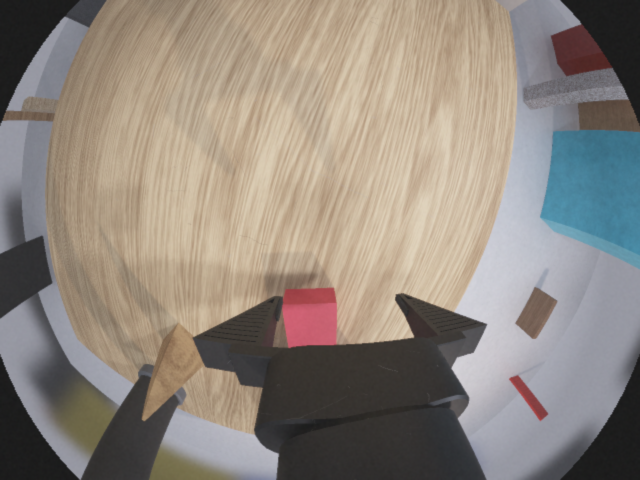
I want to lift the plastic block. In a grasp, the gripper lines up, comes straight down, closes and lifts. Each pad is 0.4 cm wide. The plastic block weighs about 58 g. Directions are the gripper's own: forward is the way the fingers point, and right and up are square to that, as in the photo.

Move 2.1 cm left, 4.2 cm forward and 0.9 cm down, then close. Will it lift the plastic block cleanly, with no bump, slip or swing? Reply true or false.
false

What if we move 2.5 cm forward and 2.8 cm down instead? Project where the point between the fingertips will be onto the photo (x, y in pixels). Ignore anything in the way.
[335, 313]

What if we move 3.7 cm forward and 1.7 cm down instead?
[334, 292]

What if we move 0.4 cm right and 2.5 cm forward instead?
[342, 279]

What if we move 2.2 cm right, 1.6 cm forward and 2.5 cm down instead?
[366, 315]
